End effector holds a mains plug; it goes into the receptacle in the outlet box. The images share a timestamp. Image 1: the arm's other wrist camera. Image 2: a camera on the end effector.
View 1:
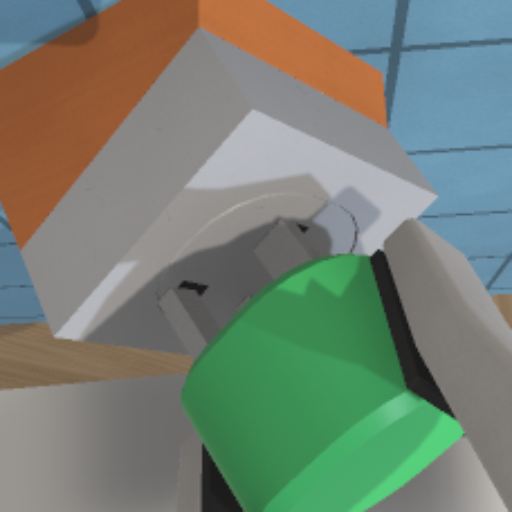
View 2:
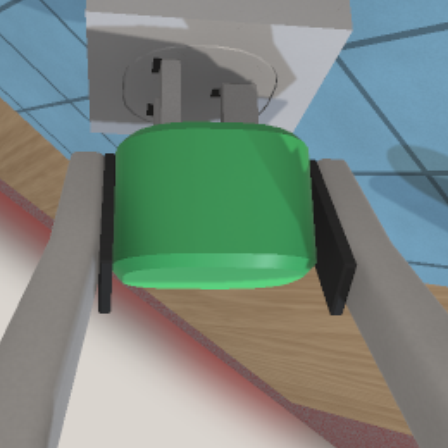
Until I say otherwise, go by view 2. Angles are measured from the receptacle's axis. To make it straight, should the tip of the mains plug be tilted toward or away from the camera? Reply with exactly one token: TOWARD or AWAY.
AWAY

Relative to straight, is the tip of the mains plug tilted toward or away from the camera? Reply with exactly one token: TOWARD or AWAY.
TOWARD

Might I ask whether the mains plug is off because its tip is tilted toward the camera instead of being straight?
Yes

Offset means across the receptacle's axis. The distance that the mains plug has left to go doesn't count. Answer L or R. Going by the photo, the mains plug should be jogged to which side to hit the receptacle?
L

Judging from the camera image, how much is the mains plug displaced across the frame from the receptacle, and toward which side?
2 mm toward the right

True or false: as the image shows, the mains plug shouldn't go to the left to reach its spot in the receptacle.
False

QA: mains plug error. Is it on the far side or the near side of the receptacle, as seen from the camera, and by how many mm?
Near side, 6 mm

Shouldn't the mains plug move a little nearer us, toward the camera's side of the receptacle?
No

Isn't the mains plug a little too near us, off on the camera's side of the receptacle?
Yes
